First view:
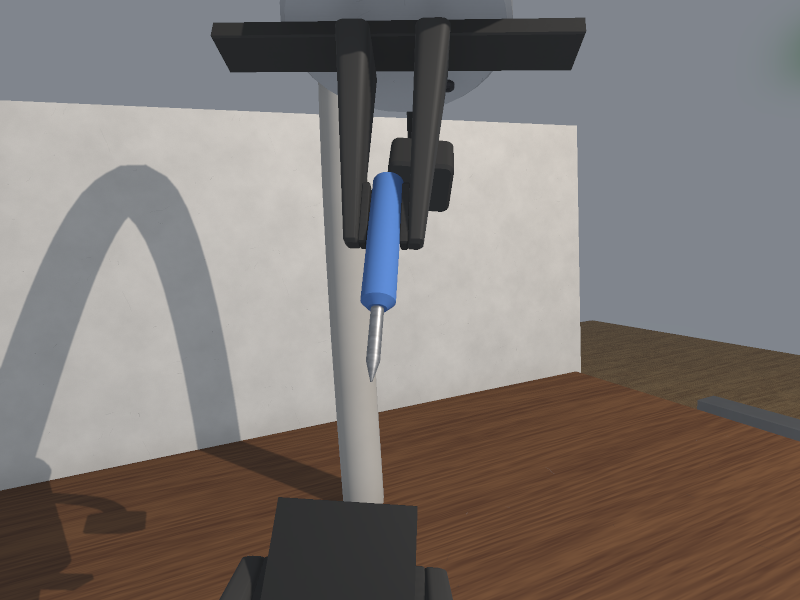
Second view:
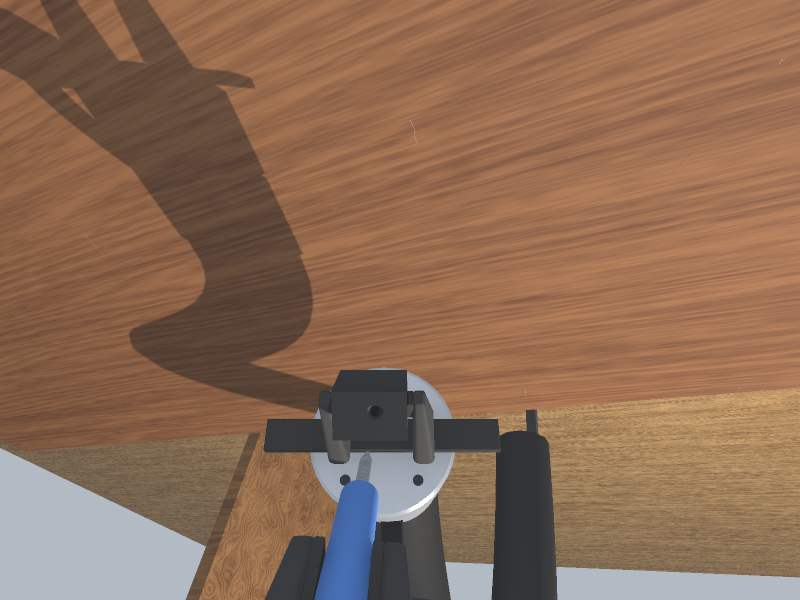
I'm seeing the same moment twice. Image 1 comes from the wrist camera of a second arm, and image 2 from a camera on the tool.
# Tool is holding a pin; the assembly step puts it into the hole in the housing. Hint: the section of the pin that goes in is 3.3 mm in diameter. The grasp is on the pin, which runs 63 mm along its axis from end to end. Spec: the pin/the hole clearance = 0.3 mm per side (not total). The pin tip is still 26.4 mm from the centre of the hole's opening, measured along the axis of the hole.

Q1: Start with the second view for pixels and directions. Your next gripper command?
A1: It's lined up and straight, so guide it straight in.
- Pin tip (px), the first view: (371, 381)
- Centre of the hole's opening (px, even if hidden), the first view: (360, 508)
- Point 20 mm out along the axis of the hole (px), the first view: (369, 409)
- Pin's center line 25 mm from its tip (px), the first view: (379, 287)
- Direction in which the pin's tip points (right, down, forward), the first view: [-0.05, 0.86, -0.50]
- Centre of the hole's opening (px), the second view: (375, 411)
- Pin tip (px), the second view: (367, 451)
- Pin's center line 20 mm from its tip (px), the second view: (359, 495)
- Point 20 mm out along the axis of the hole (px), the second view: (370, 440)
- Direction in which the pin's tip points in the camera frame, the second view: [0.02, -0.19, 0.98]
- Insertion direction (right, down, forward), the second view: [0.02, -0.18, 0.98]
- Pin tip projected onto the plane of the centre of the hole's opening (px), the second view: (374, 411)
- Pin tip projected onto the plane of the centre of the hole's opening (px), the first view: (359, 508)
